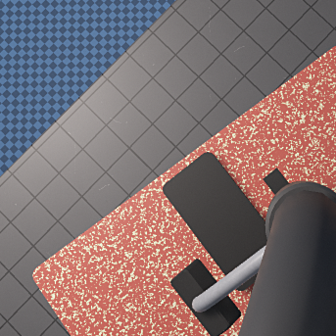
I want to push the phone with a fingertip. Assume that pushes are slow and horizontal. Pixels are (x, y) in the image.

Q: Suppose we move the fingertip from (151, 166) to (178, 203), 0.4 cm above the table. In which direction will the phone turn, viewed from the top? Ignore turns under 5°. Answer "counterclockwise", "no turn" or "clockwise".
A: counterclockwise
